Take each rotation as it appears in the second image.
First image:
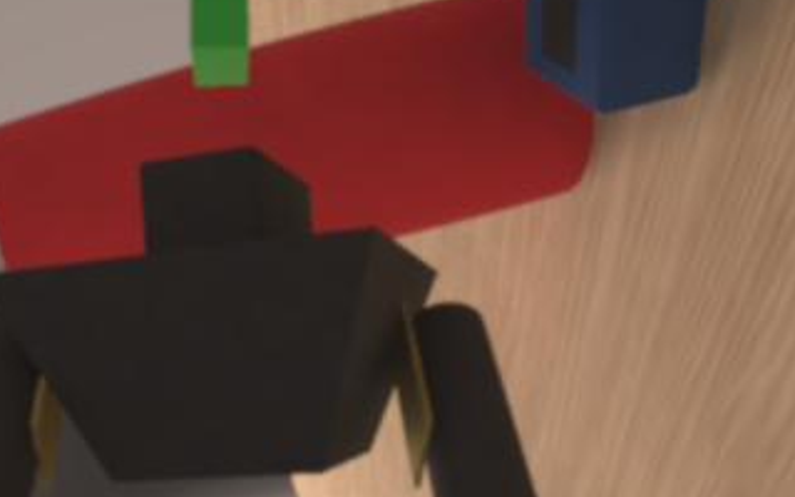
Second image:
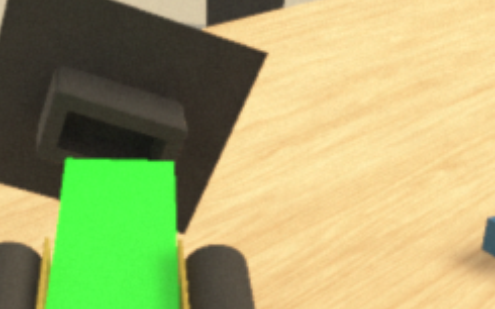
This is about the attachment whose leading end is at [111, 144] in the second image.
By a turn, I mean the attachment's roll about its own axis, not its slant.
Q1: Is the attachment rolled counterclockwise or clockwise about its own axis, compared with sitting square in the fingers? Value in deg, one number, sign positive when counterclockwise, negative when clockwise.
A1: -18.3

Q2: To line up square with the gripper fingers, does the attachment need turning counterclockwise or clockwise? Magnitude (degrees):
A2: Counterclockwise, 18.3 deg
